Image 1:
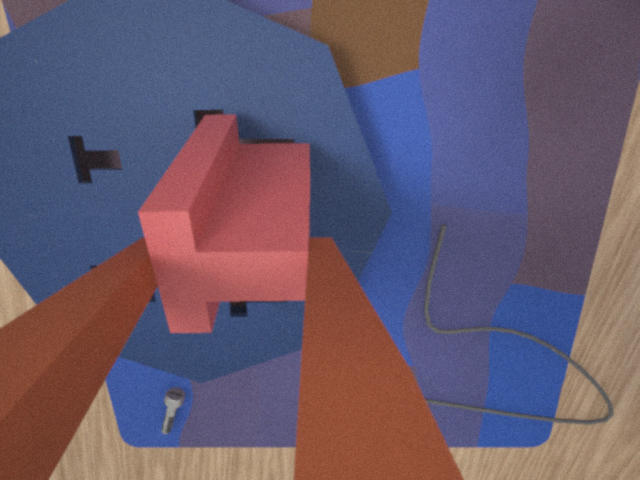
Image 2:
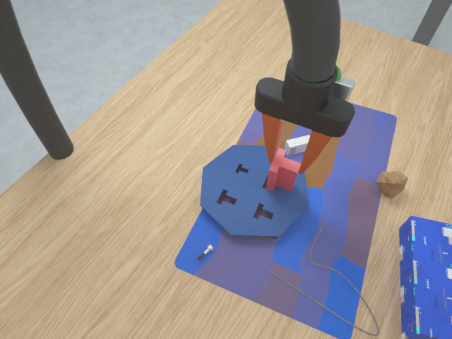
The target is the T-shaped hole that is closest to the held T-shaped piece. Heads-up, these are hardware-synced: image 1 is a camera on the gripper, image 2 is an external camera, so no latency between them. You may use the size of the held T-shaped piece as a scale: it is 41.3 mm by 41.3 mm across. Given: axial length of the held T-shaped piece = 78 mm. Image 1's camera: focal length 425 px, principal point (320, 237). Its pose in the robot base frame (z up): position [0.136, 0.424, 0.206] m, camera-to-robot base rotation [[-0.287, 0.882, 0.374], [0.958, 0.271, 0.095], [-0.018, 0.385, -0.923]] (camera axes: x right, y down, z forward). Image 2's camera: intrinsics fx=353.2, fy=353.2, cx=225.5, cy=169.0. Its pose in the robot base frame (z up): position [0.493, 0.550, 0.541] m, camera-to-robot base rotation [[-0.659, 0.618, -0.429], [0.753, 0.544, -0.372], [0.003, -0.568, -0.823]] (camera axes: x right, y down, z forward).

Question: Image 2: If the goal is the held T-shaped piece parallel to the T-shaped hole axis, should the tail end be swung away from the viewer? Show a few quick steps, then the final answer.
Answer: If it were straight, the held T-shaped piece would be seen about 34° from end-on
It's seen about 23° from end-on
Its tail end leans 34 - 23 = 11° toward the viewer, so its leading end points away from the viewer
Final answer: yes
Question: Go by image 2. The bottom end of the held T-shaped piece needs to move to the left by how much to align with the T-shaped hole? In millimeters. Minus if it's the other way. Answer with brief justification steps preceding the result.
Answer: Leading end at (281, 182), T-shaped hole at (277, 182)
Gap along the axis ≈ 3.5 mm
Pushed straight in, it lands at (281, 184)
Its miss has a component of 3.8 px to the right
Scale that way ≈ 0.58 px/mm
Offset = 3.8 / 0.58 = 6.6 mm
Final answer: 6.6
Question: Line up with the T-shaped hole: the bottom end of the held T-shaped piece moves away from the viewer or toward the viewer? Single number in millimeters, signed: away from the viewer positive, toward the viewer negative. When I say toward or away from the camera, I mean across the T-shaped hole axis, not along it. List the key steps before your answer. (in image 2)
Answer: Image 2: leading end at (281, 182), T-shaped hole at (277, 182)
Image 1: leading end at (261, 162), T-shaped hole at (246, 159)
Let g be the gap along the axis, d the offset away from image 2's camera, and s the offset to the right in image 2
s ≈ 6.5 mm
In image 2 it looks 0.5 mm out along the axis: 0.55 g + 0.83 d - 0.01 s = 0.5
In image 1 it looks -2.7 mm out along the axis: 0.28 g - 0.62 d - 0.73 s = -2.7
Solving: g = 3.6 mm, d = -1.7 mm
Final answer: 1.7
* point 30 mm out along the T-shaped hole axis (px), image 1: (232, 176)
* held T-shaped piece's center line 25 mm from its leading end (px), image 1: (254, 189)
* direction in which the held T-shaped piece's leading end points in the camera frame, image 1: [-0.02, -0.54, 0.84]
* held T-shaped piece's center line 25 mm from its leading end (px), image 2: (282, 177)
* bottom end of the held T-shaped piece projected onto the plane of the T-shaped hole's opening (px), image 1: (262, 160)
